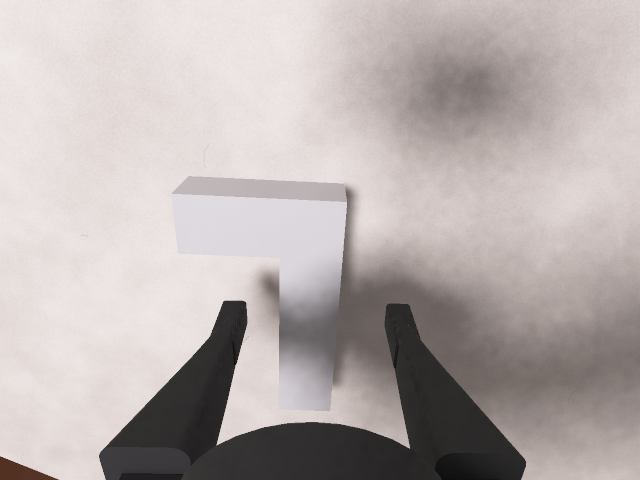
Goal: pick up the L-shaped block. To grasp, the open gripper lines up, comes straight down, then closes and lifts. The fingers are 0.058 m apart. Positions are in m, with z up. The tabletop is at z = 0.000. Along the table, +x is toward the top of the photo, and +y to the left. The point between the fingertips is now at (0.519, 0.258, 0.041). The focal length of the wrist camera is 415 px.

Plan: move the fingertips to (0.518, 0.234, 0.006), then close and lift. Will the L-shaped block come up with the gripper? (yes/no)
no

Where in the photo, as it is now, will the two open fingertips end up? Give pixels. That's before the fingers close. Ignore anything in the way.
(306, 273) and (422, 275)

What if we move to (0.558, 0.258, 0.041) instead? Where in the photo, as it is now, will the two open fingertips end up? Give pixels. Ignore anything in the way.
(239, 229) and (391, 232)

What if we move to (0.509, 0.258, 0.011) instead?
(258, 293) and (375, 295)
